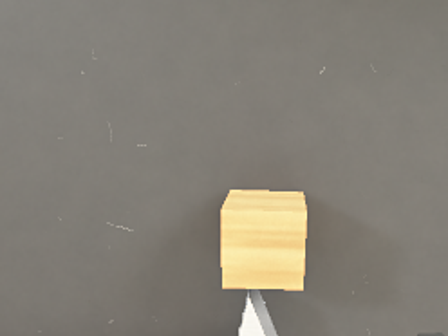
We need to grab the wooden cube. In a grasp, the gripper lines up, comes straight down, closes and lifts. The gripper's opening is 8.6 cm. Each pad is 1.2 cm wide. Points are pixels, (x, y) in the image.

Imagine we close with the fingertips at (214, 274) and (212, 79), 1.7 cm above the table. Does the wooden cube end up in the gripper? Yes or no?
No
